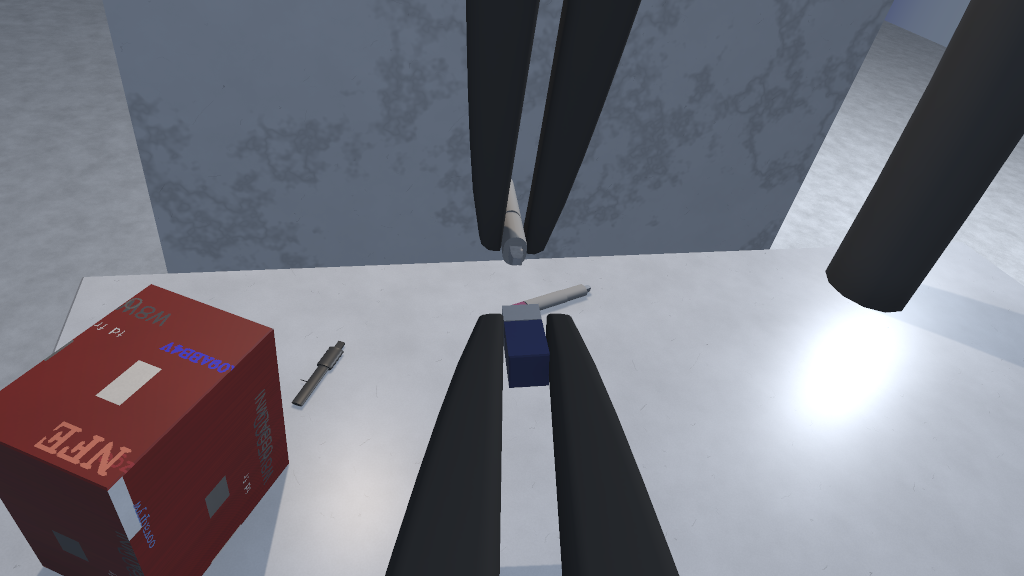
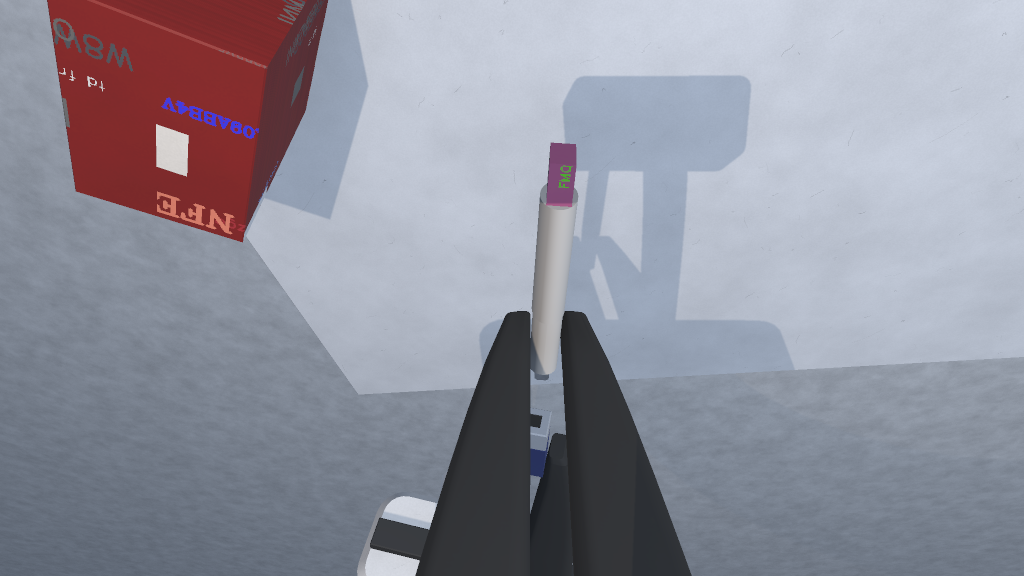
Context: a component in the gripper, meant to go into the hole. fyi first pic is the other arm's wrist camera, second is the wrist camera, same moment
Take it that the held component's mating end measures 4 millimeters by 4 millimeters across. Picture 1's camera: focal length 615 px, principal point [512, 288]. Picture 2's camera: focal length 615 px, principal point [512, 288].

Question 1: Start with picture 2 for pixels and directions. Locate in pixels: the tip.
[541, 376]
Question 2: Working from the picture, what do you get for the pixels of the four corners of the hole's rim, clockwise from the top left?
[528, 413], [541, 416], [539, 427], [525, 425]
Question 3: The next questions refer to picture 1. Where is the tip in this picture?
[516, 261]
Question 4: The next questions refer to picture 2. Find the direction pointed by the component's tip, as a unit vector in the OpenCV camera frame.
[-0.03, 0.75, 0.66]
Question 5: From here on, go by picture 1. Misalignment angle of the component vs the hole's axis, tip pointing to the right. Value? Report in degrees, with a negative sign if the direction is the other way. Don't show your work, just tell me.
0
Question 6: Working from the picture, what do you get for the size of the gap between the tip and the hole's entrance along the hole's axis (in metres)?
0.0268
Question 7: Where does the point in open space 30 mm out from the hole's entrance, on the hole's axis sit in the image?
[510, 268]
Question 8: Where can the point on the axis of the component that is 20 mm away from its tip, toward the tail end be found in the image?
[511, 234]
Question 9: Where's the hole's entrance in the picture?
[519, 319]
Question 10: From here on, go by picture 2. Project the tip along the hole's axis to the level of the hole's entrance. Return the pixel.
[536, 431]
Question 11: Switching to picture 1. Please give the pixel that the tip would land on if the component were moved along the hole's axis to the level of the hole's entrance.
[525, 306]
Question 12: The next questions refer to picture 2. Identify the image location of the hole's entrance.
[533, 420]
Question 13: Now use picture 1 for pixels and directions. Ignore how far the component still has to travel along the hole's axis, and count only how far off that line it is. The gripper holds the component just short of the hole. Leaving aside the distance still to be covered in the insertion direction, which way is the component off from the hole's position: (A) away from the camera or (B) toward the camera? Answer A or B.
B
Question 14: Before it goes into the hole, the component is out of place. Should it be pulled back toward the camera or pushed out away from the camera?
Pushed out
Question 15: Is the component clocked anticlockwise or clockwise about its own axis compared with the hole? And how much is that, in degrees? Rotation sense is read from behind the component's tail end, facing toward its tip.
8° anticlockwise
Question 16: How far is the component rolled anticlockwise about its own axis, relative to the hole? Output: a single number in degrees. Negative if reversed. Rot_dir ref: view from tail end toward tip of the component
+8
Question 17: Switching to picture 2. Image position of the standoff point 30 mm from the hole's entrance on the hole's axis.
[538, 357]
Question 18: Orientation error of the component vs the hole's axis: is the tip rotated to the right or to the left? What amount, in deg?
0°
